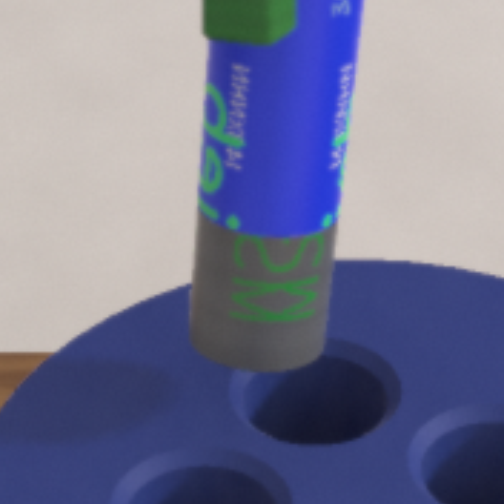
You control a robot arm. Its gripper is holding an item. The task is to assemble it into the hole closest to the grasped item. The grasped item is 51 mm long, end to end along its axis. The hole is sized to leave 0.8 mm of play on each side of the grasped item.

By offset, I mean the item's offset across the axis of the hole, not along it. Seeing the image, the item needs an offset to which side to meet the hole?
The right
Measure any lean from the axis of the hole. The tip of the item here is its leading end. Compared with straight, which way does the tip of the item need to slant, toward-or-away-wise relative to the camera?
Away from the camera
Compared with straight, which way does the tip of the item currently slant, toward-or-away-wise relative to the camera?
Toward the camera
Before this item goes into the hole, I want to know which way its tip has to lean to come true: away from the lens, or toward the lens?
Away from the lens
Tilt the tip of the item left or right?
Right
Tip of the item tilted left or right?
Left
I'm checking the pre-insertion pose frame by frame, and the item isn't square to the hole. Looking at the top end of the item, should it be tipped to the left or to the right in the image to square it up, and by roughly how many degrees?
To the left, about 5°
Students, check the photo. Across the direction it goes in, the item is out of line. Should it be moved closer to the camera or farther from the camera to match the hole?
Farther
